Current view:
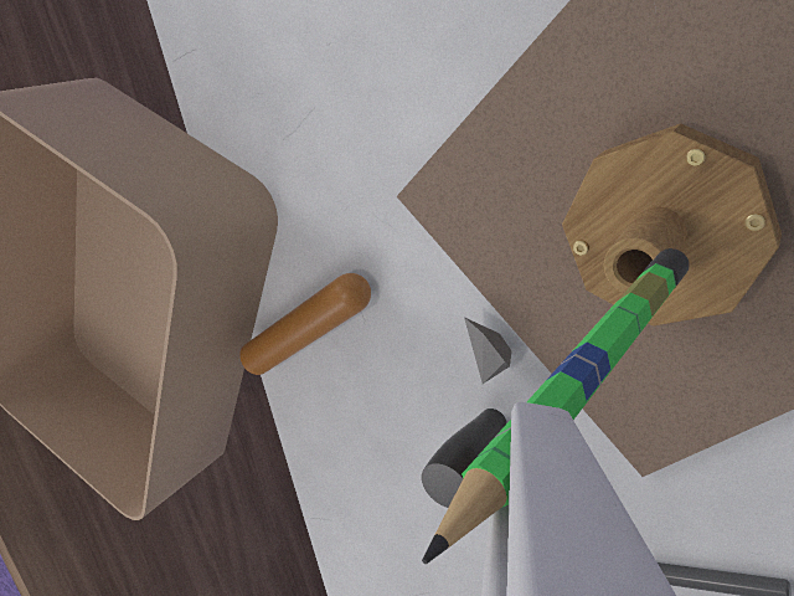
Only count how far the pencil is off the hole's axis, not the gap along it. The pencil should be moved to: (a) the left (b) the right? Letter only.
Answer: a

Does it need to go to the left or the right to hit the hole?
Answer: left

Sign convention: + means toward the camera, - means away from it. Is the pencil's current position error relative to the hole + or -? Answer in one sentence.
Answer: The error is +.

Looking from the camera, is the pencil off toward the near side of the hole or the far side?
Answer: Near side

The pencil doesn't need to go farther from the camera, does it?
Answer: Yes, it does.

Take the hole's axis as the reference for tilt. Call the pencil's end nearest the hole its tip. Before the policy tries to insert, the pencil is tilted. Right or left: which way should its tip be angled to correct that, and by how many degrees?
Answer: Left, 5 degrees

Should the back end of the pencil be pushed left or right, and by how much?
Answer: Right, 5°

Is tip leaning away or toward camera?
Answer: toward

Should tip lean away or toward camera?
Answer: away
